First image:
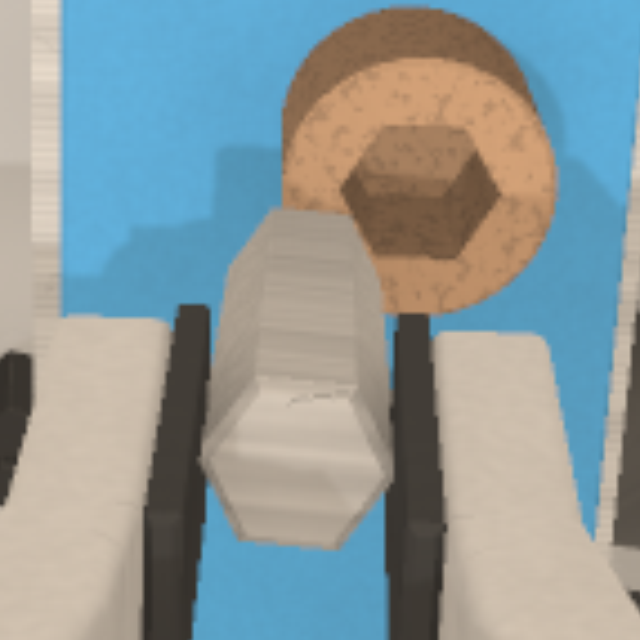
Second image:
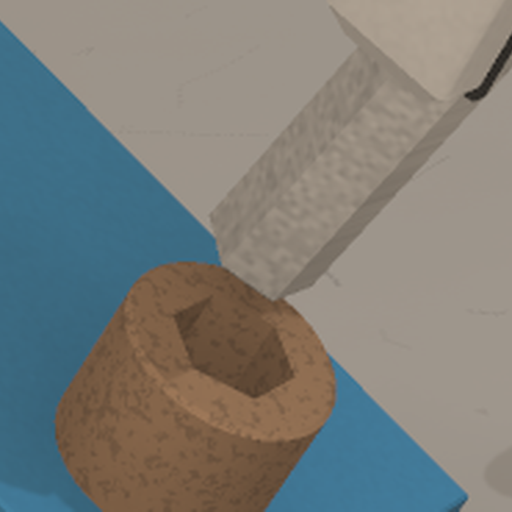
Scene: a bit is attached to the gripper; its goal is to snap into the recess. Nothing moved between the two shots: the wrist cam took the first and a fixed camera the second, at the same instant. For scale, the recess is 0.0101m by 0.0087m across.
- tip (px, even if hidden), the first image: (304, 272)
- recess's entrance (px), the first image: (420, 192)
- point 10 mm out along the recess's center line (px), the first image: (431, 253)
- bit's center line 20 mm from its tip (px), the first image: (300, 374)
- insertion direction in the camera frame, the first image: [-0.03, -0.35, 0.94]
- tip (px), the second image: (256, 255)
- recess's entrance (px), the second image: (234, 346)
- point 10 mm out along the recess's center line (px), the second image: (297, 251)
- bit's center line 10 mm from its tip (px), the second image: (331, 172)
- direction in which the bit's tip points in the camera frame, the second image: [-0.58, 0.67, 0.47]
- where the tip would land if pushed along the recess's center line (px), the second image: (245, 272)
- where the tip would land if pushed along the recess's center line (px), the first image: (304, 261)

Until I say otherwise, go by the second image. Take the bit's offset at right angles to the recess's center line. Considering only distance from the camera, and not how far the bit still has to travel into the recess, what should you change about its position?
Move it closer to the camera

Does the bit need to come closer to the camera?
Yes.

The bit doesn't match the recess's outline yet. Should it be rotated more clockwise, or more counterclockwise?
It should be rotated more counterclockwise.

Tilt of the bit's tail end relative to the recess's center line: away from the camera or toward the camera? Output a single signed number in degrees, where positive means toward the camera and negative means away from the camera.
1

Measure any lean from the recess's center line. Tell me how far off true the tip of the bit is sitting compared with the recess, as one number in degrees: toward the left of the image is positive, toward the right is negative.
7°

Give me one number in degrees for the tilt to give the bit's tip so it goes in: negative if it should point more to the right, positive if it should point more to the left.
-7°

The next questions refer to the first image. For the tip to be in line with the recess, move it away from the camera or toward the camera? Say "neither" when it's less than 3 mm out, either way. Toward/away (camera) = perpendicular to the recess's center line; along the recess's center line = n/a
toward

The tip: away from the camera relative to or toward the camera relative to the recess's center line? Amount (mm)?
4 mm away

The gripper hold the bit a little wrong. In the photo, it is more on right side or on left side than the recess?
Left side

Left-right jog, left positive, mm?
-8 mm
